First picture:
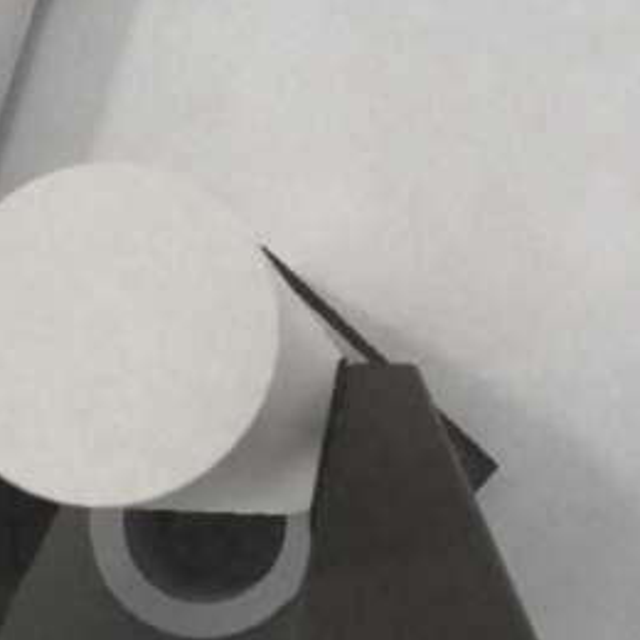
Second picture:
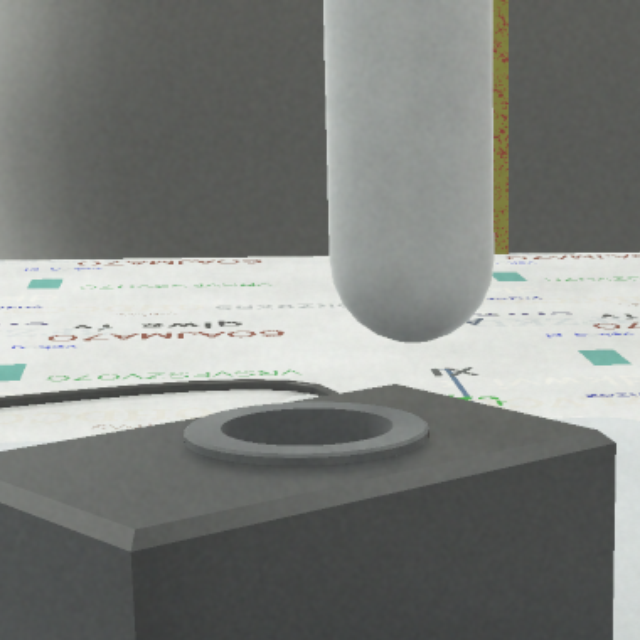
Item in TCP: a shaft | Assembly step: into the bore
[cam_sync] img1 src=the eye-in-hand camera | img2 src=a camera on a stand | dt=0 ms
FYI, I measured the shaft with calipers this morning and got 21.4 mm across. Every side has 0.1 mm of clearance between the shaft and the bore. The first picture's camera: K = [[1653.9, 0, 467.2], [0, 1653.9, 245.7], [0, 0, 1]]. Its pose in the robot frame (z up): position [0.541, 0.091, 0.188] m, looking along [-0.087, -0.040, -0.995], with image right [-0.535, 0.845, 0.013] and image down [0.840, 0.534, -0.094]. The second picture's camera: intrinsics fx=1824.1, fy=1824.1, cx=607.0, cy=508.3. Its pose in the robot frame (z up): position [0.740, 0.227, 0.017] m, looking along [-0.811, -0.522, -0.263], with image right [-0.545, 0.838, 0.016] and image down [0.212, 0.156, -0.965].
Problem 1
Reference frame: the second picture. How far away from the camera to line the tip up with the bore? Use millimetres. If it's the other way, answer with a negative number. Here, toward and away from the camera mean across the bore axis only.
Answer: -10.3
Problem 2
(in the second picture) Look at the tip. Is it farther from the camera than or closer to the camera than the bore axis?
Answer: farther
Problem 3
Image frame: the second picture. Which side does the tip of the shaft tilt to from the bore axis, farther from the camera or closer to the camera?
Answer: closer
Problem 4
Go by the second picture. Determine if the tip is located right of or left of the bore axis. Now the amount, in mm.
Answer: 13.8 mm right
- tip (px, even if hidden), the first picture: (291, 429)
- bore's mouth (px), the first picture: (205, 521)
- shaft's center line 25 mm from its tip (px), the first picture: (268, 417)
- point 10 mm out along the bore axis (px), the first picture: (193, 527)
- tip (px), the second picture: (413, 340)
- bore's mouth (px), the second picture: (307, 426)
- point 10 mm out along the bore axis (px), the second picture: (305, 348)
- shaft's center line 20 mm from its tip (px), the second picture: (411, 187)
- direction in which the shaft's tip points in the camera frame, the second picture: [-0.01, 0.98, 0.19]
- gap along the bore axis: 9.0 mm
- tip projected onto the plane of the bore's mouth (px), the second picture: (414, 407)
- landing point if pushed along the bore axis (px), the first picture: (297, 428)
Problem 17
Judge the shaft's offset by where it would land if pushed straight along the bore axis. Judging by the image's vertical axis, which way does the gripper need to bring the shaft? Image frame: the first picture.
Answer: Down
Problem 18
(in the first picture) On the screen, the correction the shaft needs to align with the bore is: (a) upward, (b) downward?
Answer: (b) downward
